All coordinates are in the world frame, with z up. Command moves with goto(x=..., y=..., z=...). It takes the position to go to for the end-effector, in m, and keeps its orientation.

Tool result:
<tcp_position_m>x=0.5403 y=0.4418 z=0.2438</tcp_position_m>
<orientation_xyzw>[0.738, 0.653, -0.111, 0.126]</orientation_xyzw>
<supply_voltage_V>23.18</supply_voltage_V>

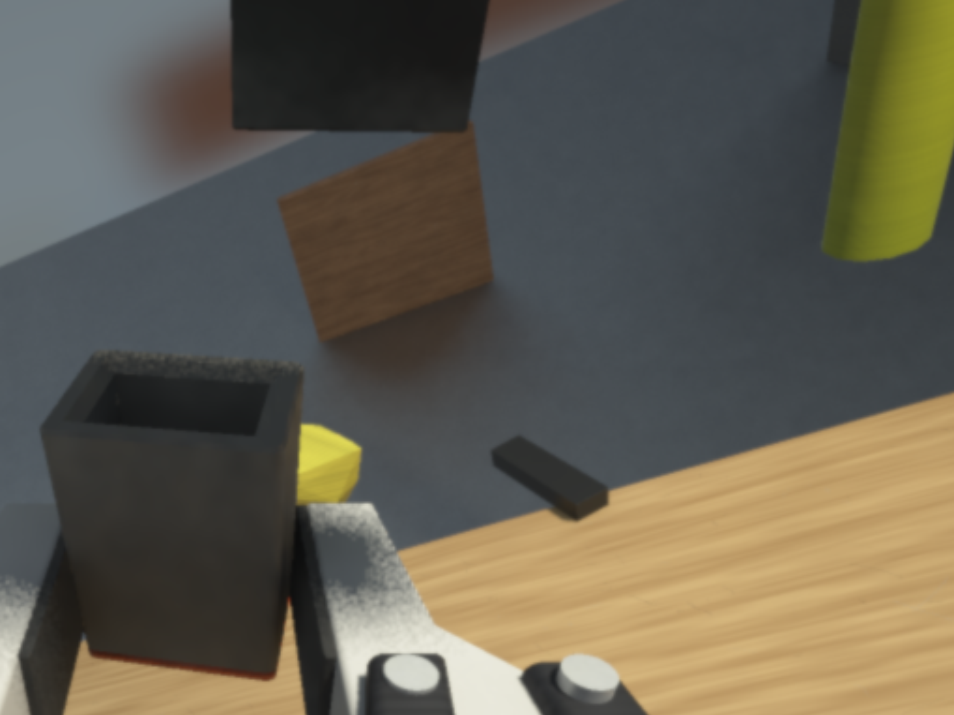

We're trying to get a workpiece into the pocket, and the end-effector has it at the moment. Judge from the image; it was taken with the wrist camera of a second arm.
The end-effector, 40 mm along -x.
goto(x=0.5003, y=0.4418, z=0.2438)
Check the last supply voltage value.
23.18 V
